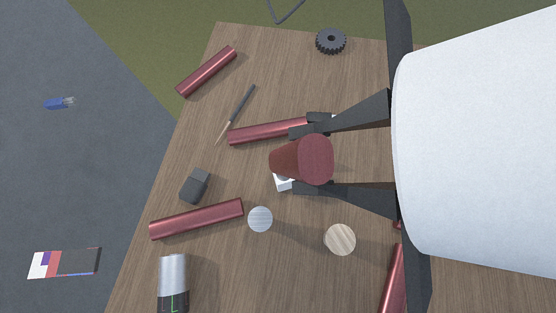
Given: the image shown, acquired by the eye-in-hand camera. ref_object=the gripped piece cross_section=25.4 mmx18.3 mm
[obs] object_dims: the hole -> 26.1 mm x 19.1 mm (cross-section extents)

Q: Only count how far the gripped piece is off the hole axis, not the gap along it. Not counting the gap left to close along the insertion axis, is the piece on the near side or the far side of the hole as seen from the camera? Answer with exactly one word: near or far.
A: near
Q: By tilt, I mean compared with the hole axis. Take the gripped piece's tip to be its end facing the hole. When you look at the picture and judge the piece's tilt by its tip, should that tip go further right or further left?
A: The tip should go further right.
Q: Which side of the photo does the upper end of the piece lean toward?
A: The right.
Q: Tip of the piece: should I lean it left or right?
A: Right.
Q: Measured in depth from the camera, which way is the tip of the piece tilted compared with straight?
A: Away from the camera
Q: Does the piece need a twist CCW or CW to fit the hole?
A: It needs an 11° twist CCW.
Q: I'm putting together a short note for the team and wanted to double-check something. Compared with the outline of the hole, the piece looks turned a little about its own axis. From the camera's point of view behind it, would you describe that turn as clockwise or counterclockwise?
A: Clockwise
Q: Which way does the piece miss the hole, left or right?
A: left
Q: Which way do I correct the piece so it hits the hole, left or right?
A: right
